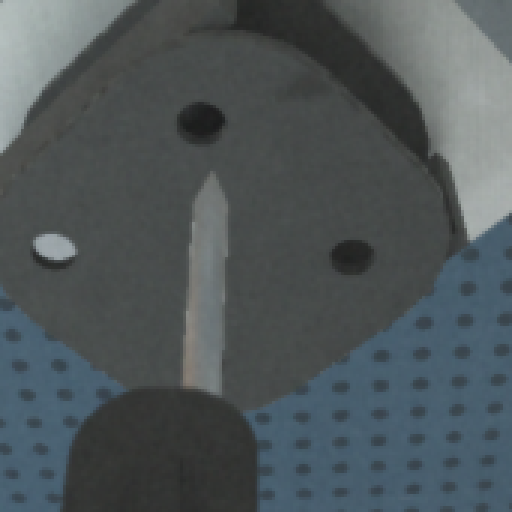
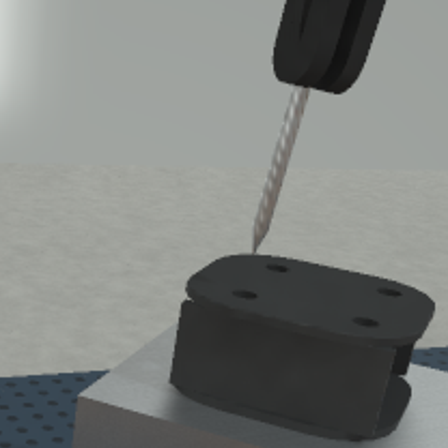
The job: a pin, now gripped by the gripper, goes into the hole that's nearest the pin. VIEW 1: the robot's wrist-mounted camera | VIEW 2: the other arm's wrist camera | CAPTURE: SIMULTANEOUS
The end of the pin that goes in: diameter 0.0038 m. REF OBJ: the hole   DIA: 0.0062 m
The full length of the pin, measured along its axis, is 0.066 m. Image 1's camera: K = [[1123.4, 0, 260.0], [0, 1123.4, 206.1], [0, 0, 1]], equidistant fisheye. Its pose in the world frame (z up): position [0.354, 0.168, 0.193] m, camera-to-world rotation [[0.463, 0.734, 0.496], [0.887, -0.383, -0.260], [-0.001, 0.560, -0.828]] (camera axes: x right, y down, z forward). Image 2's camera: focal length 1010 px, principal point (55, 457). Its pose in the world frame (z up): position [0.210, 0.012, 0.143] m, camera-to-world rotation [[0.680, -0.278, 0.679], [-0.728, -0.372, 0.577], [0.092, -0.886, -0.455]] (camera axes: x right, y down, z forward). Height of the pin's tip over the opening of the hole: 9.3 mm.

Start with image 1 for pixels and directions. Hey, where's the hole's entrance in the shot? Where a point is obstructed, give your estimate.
(200, 124)
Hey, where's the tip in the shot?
(211, 173)
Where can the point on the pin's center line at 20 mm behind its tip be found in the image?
(205, 296)
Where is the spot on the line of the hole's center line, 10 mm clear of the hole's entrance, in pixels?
(196, 167)
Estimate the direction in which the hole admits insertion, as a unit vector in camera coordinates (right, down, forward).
[0.00, -0.56, 0.83]
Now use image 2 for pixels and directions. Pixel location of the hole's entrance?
(244, 294)
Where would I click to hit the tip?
(253, 253)
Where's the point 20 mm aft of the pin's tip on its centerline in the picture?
(278, 166)
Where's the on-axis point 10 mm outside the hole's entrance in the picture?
(252, 252)
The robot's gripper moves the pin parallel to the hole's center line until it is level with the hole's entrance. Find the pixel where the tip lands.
(245, 292)
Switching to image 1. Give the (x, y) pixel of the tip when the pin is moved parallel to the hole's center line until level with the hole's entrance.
(214, 132)
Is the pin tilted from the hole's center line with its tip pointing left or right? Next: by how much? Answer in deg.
1° left
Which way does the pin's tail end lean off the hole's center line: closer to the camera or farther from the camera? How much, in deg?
7° farther
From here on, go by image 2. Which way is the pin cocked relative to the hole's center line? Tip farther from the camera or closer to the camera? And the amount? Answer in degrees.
4° closer
